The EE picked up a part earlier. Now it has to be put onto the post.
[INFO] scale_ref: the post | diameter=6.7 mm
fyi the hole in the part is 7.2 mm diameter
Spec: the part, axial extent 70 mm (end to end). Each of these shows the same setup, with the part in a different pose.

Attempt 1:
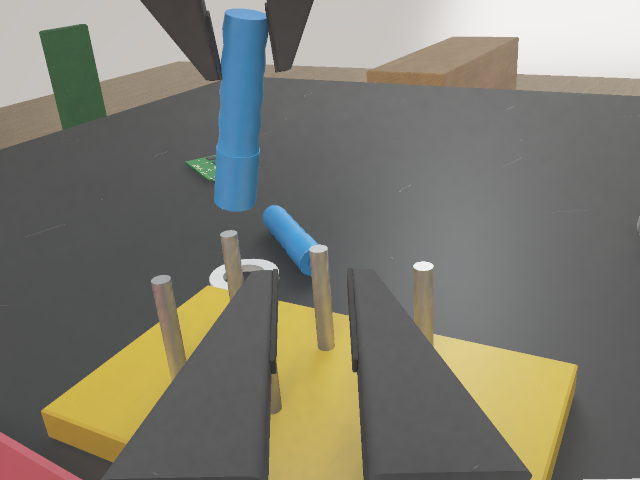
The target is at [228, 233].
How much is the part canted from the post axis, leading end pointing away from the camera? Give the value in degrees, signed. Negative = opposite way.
9.3
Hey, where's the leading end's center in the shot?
[234, 201]

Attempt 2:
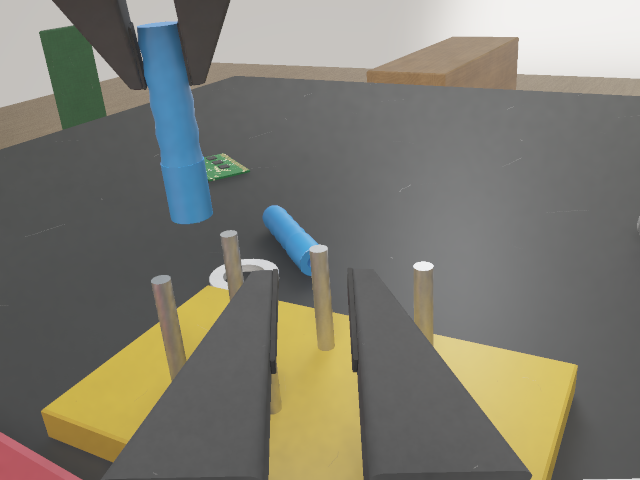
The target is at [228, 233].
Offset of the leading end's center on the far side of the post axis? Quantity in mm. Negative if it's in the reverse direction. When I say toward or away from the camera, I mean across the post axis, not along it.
-0.3
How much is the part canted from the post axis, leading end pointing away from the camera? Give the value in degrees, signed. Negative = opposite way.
0.1
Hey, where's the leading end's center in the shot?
[192, 216]

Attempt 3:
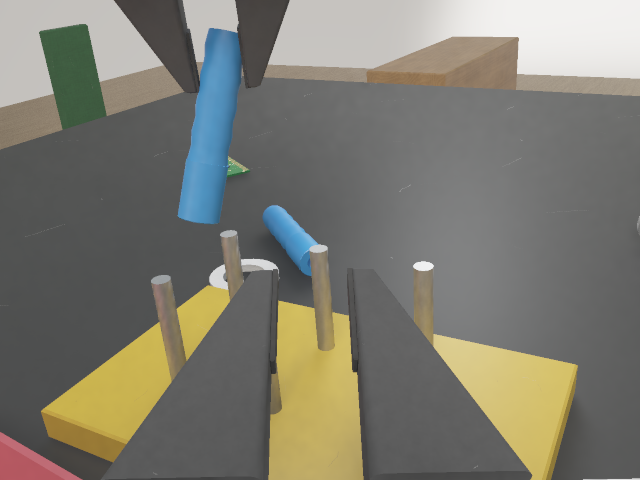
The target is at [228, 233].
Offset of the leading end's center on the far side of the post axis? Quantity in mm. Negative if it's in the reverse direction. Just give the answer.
-0.1
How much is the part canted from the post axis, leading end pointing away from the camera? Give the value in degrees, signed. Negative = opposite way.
-11.9
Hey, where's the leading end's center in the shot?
[198, 219]

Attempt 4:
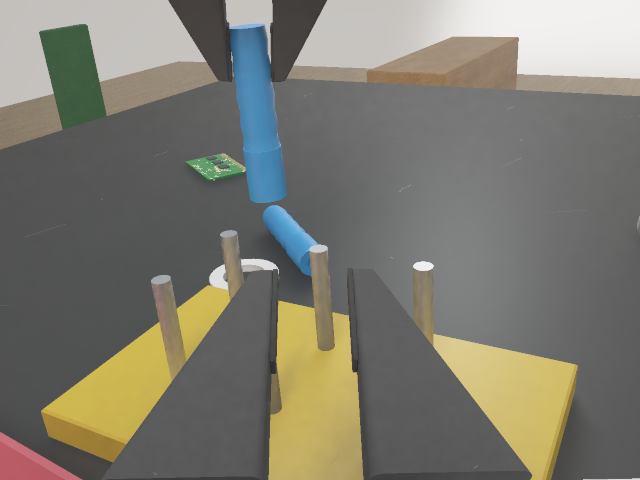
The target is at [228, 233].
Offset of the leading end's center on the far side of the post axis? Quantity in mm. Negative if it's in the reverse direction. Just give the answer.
26.6
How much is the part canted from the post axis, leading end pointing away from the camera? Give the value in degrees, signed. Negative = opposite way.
0.0
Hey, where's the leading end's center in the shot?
[268, 196]

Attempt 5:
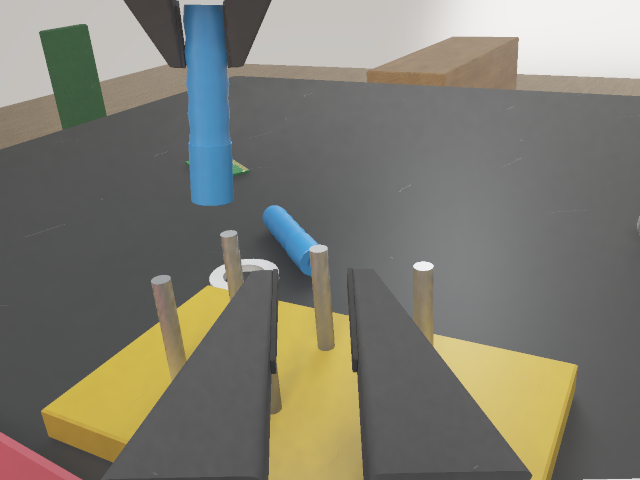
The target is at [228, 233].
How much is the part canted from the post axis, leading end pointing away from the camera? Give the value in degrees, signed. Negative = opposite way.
-4.4
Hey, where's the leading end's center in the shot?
[212, 200]

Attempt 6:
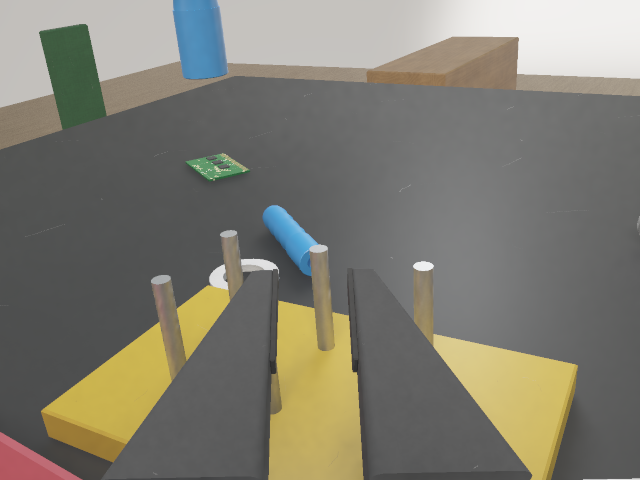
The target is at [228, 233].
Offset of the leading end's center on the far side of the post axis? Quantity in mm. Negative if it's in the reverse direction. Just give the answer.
0.0
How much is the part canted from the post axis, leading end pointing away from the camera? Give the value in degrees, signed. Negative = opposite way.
0.0
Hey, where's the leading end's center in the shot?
[205, 75]

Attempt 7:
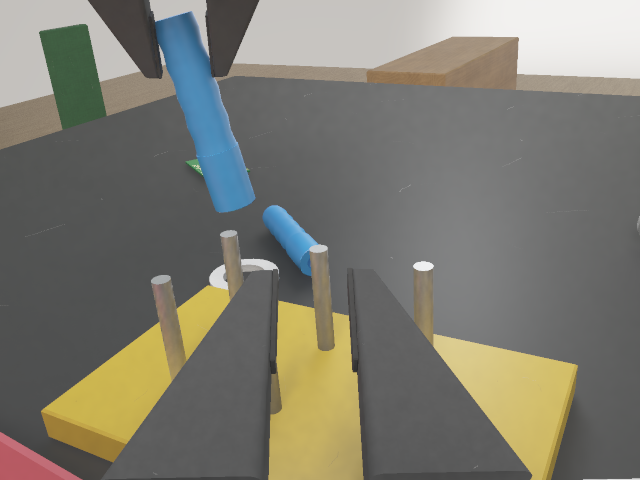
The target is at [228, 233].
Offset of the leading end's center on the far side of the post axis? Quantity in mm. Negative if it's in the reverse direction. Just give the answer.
-1.7
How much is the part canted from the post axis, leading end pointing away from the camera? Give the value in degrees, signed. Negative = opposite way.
-3.4
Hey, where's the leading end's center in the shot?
[235, 204]
